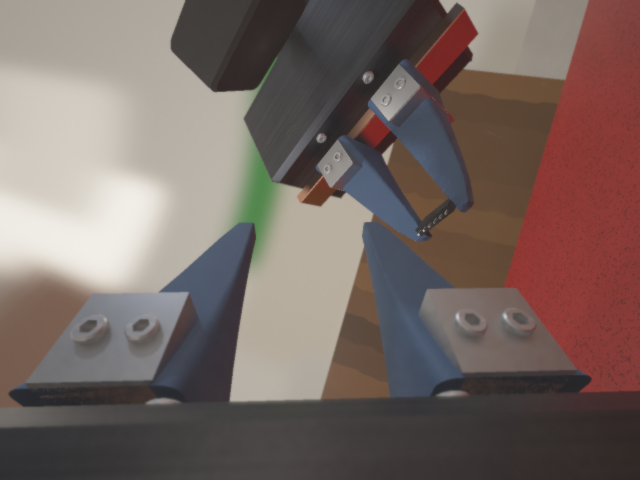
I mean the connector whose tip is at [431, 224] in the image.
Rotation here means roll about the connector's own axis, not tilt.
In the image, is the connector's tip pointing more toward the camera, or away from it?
Toward
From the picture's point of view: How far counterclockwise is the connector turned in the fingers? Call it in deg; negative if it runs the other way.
0
